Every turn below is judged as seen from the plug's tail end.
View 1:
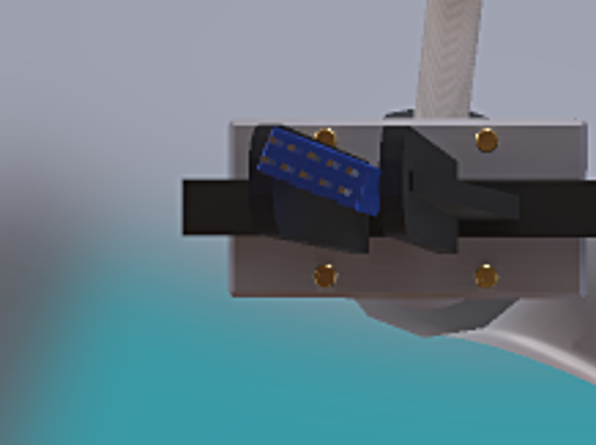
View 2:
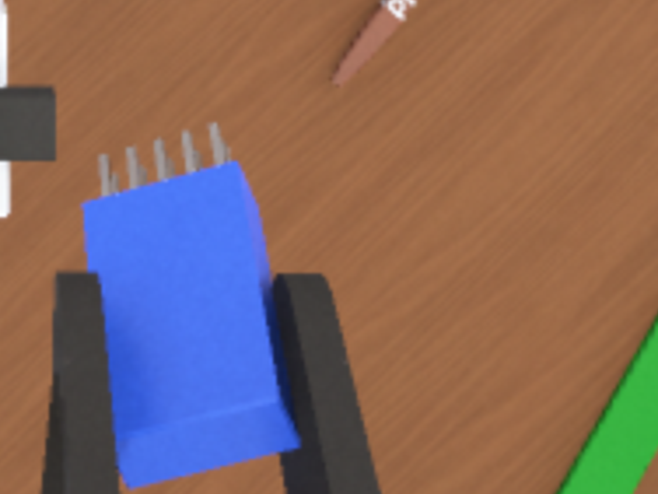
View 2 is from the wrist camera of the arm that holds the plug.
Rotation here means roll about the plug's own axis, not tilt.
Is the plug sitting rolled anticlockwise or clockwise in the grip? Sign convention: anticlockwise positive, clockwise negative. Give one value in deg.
21.5
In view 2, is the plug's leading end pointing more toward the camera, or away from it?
away
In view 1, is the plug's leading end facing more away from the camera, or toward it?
toward
